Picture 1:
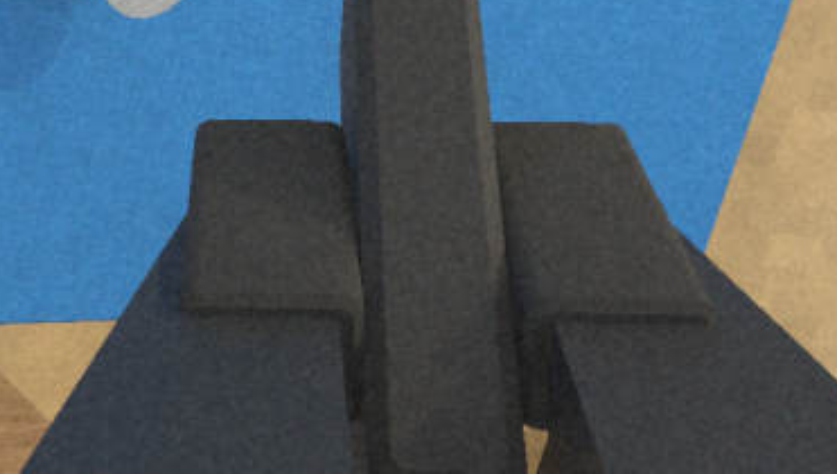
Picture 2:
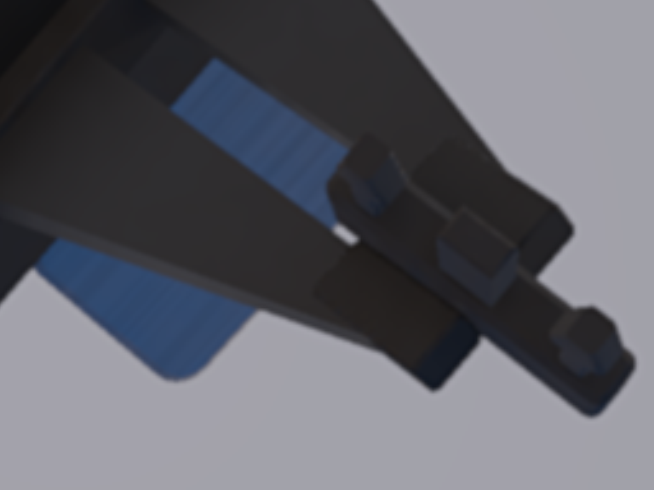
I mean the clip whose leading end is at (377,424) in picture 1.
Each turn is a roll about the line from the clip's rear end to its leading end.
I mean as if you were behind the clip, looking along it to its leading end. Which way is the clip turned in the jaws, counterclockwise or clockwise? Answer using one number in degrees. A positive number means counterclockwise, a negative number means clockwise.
-1
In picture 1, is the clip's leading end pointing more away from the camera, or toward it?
Away
